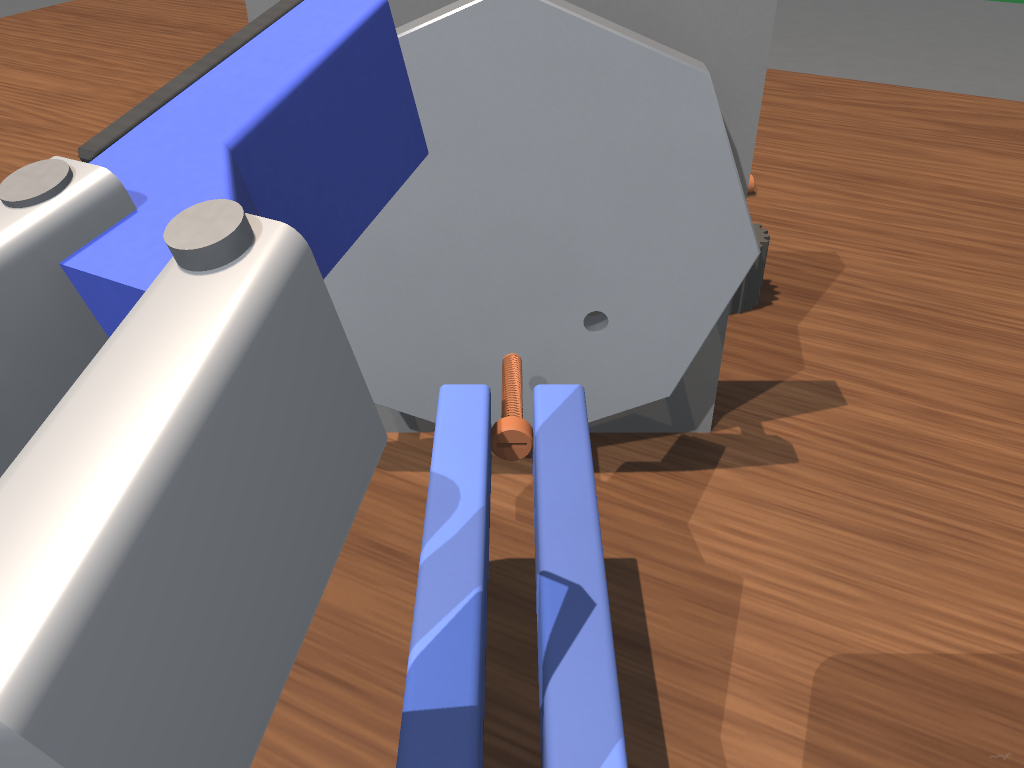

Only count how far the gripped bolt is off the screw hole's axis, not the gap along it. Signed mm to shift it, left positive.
-17.3 mm

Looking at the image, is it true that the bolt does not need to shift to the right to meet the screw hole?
No

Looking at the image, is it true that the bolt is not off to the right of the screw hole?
Yes

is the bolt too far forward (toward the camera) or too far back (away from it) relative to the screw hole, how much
too far back, 2.5 mm

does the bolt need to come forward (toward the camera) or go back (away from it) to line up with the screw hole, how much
forward, 2.5 mm

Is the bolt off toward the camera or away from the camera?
away from the camera
